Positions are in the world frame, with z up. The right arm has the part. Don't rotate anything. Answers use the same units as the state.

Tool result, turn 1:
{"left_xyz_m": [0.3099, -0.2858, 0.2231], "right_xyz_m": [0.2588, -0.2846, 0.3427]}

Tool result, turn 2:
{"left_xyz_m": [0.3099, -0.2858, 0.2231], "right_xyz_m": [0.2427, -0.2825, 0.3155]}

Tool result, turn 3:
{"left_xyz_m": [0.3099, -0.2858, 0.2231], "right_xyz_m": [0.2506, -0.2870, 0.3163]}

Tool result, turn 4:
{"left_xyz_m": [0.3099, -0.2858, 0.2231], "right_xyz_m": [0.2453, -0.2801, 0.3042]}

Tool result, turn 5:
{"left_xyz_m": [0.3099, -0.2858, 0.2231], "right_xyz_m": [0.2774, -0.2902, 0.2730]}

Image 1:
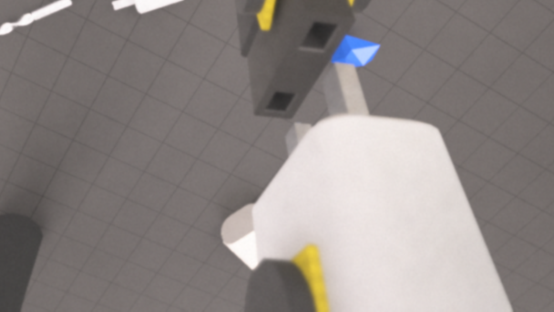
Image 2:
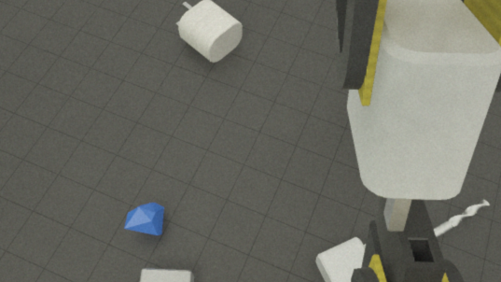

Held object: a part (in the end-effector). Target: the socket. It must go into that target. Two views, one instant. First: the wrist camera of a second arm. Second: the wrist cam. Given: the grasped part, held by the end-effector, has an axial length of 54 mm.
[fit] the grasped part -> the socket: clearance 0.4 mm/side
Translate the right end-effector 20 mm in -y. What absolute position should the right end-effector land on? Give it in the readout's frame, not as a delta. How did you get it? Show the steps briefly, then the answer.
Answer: Now at [0.2774, -0.2902, 0.2730]
Move by [0.0000, -0.0200, 0.0000]
x: 0.2774 + 0.0000 = 0.2774
y: -0.2902 - 0.0200 = -0.3102
z: 0.2730 + 0.0000 = 0.2730
Answer: [0.2774, -0.3102, 0.2730]
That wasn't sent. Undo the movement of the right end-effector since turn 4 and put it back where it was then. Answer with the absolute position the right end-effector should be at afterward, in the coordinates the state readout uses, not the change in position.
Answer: [0.2453, -0.2801, 0.3042]
